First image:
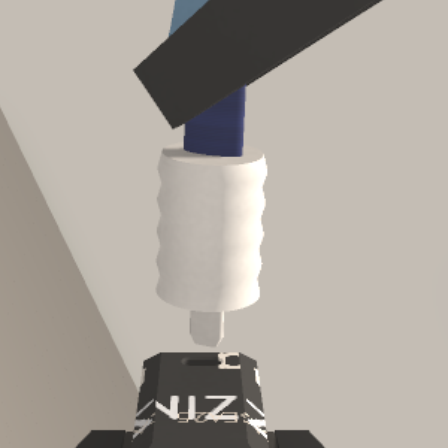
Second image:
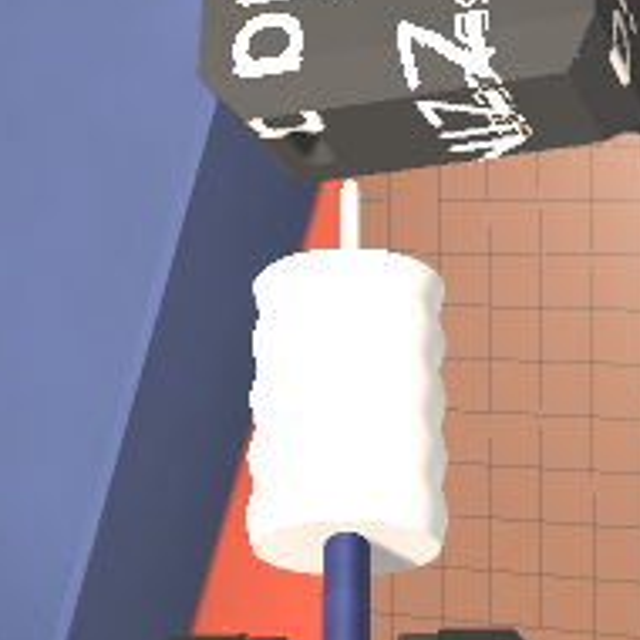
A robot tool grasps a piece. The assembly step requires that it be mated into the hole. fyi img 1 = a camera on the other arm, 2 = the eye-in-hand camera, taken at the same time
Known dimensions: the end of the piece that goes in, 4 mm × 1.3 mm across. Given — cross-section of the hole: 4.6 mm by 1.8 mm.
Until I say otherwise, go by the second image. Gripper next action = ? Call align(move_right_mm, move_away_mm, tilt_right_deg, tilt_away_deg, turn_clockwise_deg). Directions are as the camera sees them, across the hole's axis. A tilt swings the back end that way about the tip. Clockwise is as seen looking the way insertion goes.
align(-2.7, 1.5, -1, 2, -21)

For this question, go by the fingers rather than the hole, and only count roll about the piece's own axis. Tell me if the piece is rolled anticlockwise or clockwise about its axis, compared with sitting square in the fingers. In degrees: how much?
0.0°
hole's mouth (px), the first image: (202, 361)
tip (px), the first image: (205, 344)
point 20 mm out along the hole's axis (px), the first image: (202, 201)
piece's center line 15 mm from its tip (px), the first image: (210, 221)
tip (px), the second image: (350, 191)
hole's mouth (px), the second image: (309, 147)
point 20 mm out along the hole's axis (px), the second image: (298, 450)
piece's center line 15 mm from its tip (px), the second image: (348, 419)
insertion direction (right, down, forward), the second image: [0.02, -0.90, 0.44]
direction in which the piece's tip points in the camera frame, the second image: [0.00, -0.88, 0.47]
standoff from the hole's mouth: 3.7 mm
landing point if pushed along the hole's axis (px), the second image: (352, 137)
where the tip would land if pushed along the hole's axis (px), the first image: (205, 373)

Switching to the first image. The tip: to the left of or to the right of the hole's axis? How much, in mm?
right, 0.4 mm

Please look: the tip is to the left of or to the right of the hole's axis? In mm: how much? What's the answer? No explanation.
right, 0.4 mm
